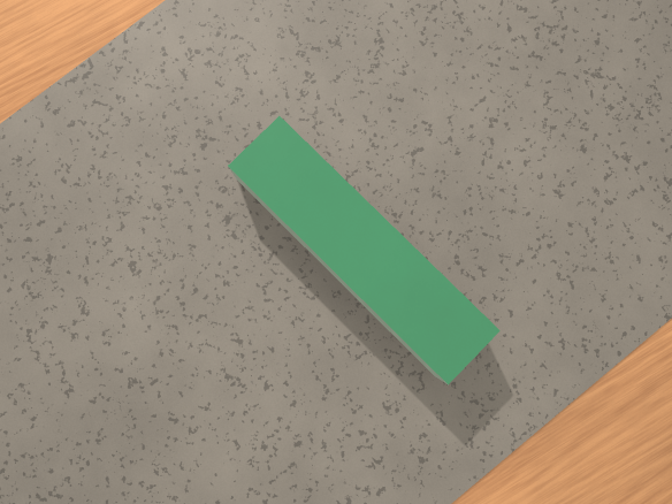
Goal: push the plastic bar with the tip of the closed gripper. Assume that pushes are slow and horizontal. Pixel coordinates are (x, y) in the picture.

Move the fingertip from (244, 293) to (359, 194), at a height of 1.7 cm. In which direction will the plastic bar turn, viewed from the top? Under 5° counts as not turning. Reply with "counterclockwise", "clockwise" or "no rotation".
clockwise
